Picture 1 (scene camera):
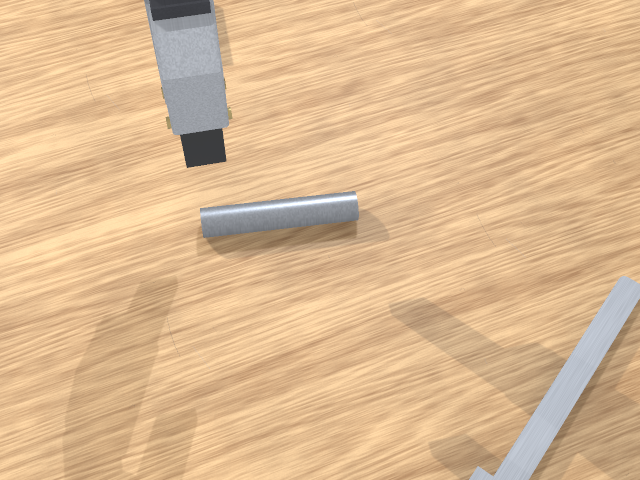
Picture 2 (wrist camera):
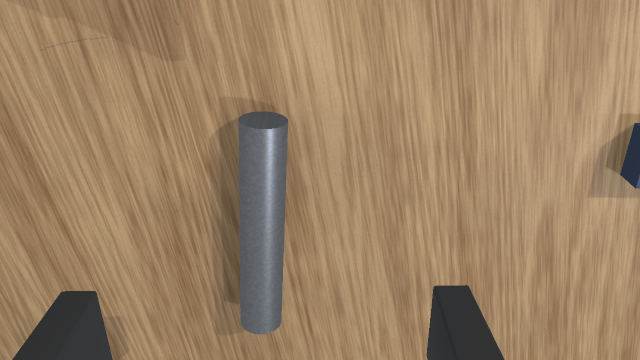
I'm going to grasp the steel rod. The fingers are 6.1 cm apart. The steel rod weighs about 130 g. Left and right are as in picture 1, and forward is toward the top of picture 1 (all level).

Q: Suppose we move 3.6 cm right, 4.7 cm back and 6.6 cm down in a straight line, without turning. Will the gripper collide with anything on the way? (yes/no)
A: no
